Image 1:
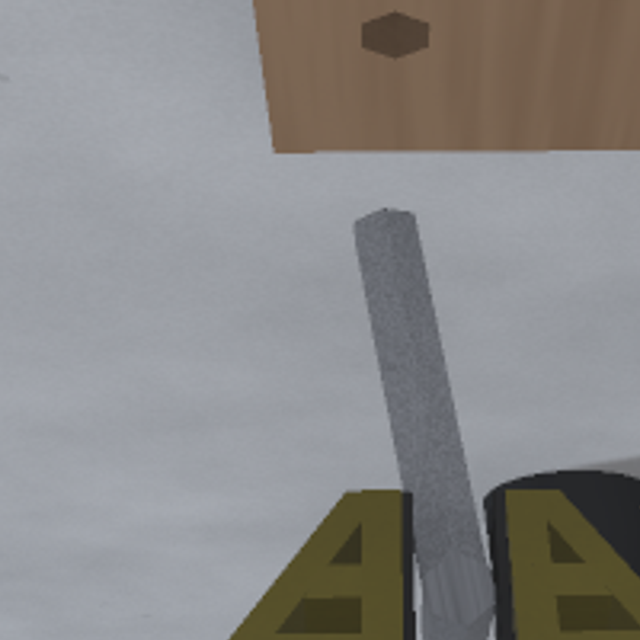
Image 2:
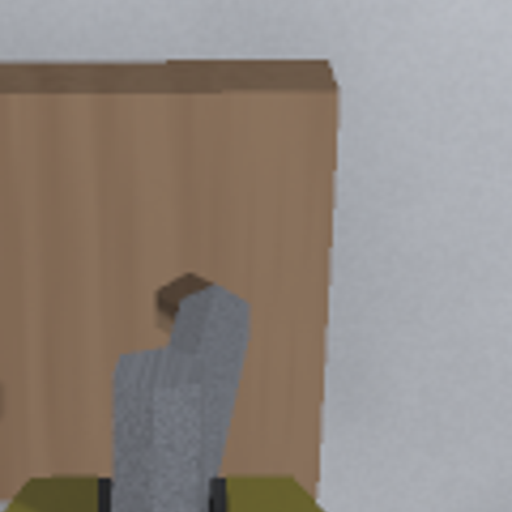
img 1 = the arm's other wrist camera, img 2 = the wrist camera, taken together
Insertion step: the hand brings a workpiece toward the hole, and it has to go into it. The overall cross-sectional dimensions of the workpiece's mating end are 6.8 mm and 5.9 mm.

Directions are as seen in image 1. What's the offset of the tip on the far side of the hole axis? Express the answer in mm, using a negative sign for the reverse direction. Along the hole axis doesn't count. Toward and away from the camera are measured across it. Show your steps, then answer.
Image 1: tip at (383,223), hole at (395,35)
Image 2: tip at (215,318), hole at (189,308)
Let g be the gap along the axis, d the offset away from image 1's camera, and s the offset to the right in image 1
s ≈ -1.3 mm
In image 1 it looks 17.3 mm out along the axis: 0.82 g + 0.57 d = 17.3
In image 2 it looks 1.1 mm out along the axis: 0.41 g - 0.9 d - 0.11 s = 1.1
Solving: g = 16.6 mm, d = 6.5 mm
=> 6.5
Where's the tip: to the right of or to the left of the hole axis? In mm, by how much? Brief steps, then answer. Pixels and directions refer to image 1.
Tip at (383,223), hole at (395,35)
Gap along the axis ≈ 16.6 mm
Pushed straight in, it lands at (382,74)
Its miss has a component of 13.8 px left
Scale that way ≈ 10.23 px/mm
Offset = 13.8 / 10.23 = 1.3 mm
=> Left, 1.3 mm
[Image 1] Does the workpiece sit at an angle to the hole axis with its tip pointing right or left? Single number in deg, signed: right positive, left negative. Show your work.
Tip at (383,223)
30 mm back along its center line: (441,513)
If it were straight, that would be at (386,518)
The difference has a component of 54.9 px right
At about 11.0 px/mm, that's 54.9 / 11.0 = 5.0 mm
Its back end leans asin(5.0 / 30) = 10° that way, so its tip points left
=> -10
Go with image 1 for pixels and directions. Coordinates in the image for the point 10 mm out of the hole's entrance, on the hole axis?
(396,126)
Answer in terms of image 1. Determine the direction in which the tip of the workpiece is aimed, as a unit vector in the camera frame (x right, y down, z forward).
[-0.18, -0.94, 0.30]
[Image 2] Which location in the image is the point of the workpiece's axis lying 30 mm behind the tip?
(172,485)
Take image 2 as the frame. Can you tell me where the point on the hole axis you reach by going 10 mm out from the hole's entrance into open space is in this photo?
(194,354)
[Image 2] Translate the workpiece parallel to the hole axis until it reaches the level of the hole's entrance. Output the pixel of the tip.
(204,244)
